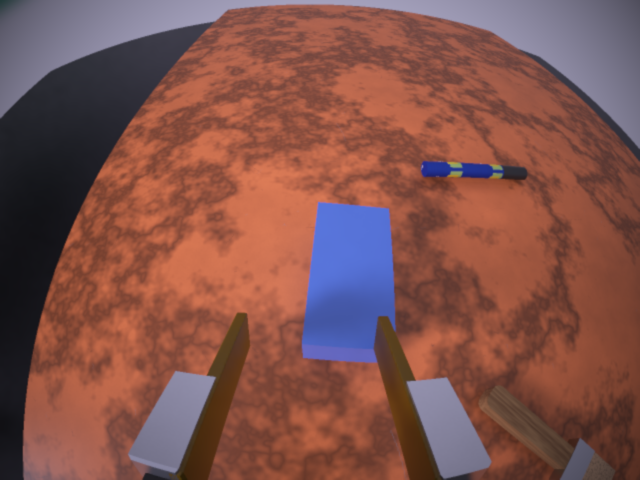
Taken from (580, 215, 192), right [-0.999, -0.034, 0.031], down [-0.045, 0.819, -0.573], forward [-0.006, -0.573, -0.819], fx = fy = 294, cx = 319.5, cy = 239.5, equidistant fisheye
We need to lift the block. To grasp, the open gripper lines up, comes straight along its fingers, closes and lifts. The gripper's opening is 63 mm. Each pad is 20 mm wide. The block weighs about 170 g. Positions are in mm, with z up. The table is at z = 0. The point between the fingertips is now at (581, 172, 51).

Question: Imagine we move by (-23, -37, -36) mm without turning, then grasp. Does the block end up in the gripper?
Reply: Yes
